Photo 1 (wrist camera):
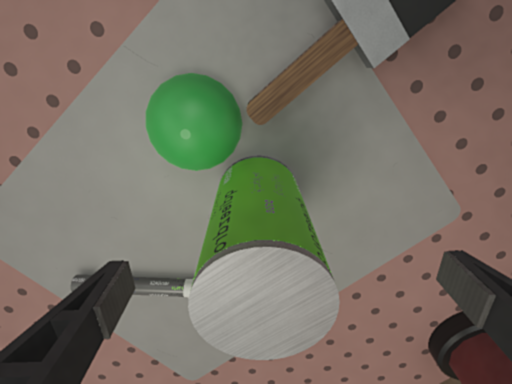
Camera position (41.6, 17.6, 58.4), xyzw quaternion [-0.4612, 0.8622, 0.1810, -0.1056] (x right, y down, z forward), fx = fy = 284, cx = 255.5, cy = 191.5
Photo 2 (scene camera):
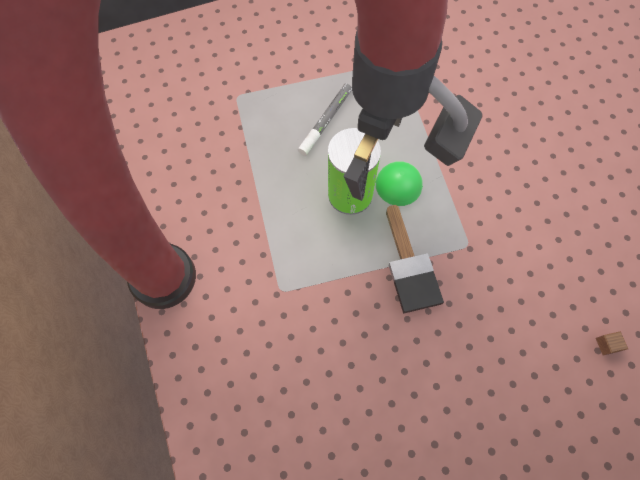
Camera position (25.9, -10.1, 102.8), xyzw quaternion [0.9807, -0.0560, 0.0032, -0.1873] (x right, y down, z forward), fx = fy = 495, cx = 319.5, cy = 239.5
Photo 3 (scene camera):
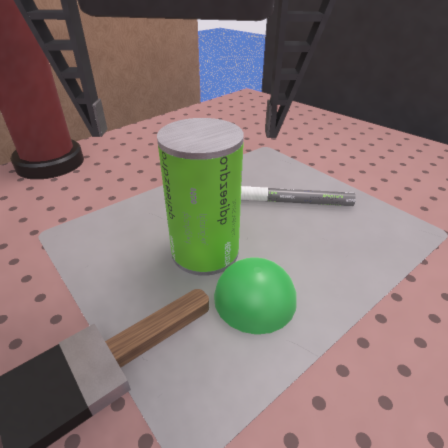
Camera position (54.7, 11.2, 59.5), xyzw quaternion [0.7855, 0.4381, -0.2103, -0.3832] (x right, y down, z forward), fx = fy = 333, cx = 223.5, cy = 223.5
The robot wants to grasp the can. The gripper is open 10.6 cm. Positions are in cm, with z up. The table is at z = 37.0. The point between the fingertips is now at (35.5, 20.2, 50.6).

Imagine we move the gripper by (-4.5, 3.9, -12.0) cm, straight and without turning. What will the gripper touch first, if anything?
The can

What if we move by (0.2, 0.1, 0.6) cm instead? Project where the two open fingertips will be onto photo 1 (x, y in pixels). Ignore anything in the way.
(119, 285) and (445, 275)

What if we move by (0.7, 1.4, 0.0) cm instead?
(88, 278) and (393, 269)

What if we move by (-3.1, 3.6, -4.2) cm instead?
(154, 289) and (348, 283)
